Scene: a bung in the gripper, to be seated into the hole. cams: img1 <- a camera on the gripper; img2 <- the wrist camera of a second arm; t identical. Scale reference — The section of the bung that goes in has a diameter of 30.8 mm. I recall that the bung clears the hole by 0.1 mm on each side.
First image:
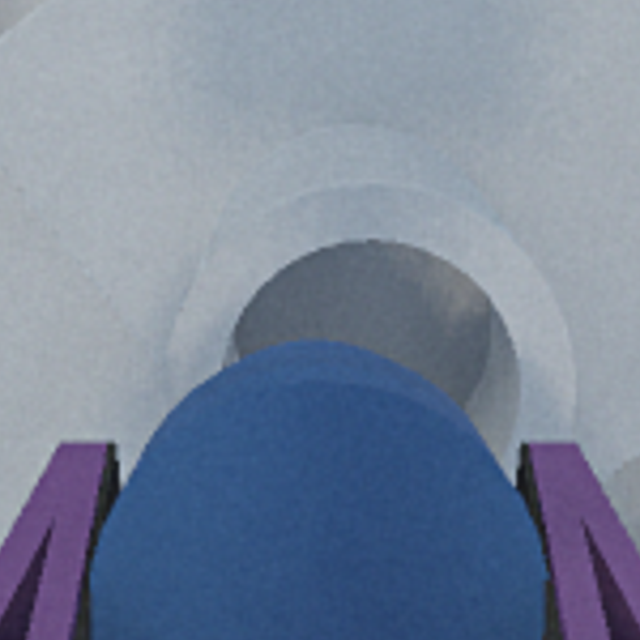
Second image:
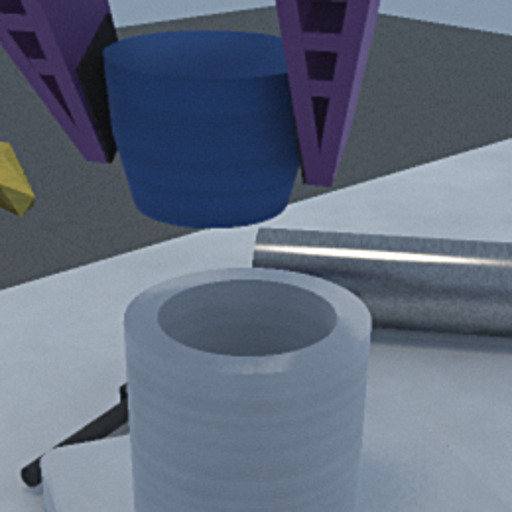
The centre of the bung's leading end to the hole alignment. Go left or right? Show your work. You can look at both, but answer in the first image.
Leading end at (313,479), hole at (370,389)
Gap along the axis ≈ 20.4 mm
Pushed straight in, it lands at (314,404)
Its miss has a component of 57.2 px left
Scale that way ≈ 9.66 px/mm
Offset = 57.2 / 9.66 = 5.9 mm
=> Right
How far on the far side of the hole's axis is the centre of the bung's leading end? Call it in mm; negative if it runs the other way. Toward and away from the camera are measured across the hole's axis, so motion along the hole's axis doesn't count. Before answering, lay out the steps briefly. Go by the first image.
The first image: leading end at (313,479), hole at (370,389)
The second image: leading end at (211,200), hole at (247,315)
Let g be the gap along the axis, d the offset away from the first image's camera, and s the offset to the right in the first image
s ≈ -5.9 mm
In the first image it looks 7.0 mm out along the axis: 0.3 g + 0.95 d + 0.07 s = 7.0
In the second image it looks 18.6 mm out along the axis: 0.91 g - 0.41 d - 0.11 s = 18.6
Solving: g = 20.3 mm, d = 1.4 mm
=> 1.4
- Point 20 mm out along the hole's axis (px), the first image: (379,459)
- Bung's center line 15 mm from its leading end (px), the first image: (316,556)
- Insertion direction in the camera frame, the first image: [0.00, -0.03, 1.00]
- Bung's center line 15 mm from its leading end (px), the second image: (211,107)
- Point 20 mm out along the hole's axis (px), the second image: (248,203)
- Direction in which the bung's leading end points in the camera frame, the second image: [-0.02, 0.86, 0.51]
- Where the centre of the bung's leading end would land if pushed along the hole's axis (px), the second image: (212,314)
